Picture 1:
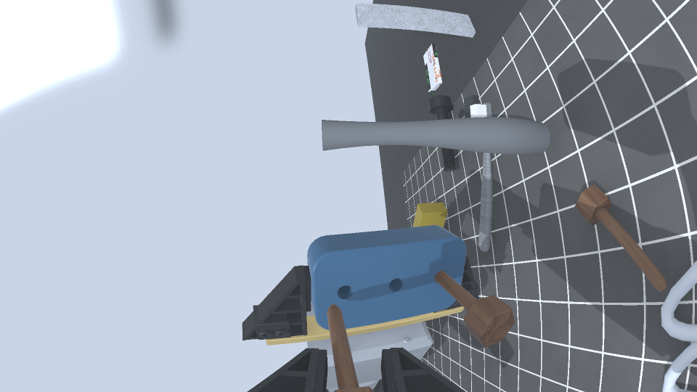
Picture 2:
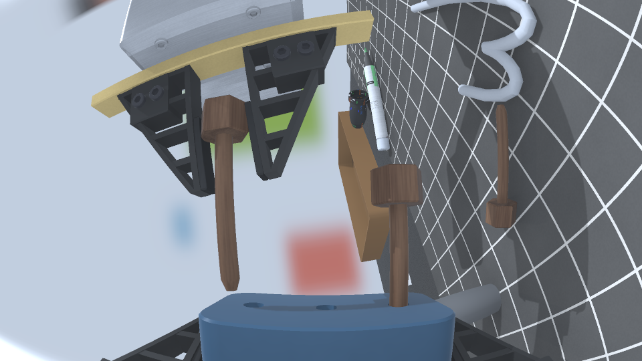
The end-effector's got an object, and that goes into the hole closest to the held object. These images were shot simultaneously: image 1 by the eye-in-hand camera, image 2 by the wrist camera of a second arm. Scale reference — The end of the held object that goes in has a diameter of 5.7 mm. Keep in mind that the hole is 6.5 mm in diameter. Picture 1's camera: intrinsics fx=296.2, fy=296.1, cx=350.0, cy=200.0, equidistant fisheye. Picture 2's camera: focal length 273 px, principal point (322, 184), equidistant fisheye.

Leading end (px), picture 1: (333, 307)
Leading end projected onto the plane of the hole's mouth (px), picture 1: (331, 301)

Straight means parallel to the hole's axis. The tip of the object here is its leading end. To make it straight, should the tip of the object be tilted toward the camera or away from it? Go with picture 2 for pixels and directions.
The tip should be tilted 2° away from the camera.

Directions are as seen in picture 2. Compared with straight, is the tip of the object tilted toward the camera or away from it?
The tip is tilted 2° toward the camera.

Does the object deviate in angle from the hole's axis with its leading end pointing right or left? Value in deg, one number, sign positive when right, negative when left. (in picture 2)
+5
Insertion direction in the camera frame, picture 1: [-0.25, -0.23, 0.94]
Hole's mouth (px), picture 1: (345, 292)
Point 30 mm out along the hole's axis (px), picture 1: (367, 339)

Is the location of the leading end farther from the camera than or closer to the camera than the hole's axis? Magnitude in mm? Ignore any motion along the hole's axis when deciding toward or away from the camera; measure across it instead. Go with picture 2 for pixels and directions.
Closer, 1.5 mm

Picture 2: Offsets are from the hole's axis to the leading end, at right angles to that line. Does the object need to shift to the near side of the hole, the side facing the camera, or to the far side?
far

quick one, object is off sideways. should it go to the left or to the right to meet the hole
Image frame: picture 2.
to the right

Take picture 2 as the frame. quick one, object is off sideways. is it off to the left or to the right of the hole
to the left
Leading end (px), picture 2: (231, 290)
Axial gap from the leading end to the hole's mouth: 4.8 mm
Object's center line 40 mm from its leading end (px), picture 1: (348, 385)
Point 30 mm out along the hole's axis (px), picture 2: (254, 206)
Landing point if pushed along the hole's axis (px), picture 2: (232, 305)
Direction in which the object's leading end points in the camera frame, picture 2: [0.10, 0.98, -0.20]
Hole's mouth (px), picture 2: (253, 304)

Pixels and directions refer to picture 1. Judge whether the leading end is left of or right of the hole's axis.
Left

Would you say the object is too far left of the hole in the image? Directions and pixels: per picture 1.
Yes

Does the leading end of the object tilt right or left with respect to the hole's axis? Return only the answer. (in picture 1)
Right

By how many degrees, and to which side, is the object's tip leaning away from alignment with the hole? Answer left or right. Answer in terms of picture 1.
5 degrees, right
